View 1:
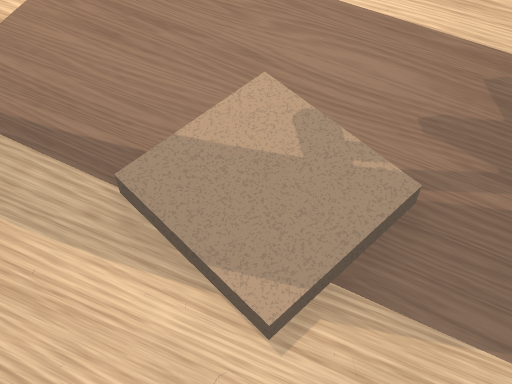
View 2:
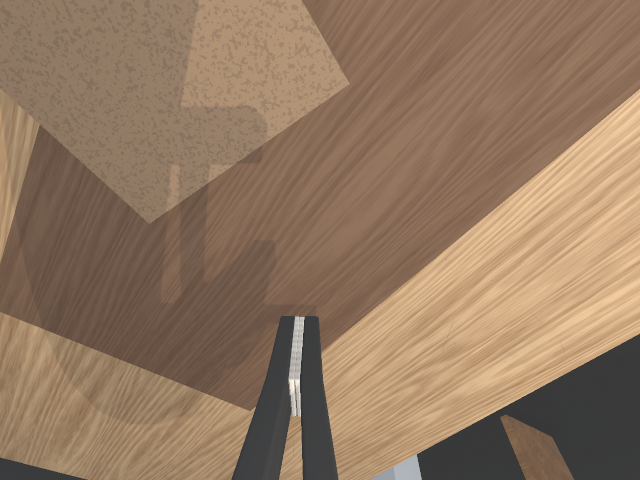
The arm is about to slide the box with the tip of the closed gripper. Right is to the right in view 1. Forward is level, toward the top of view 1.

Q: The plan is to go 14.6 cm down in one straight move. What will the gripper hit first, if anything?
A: Nothing
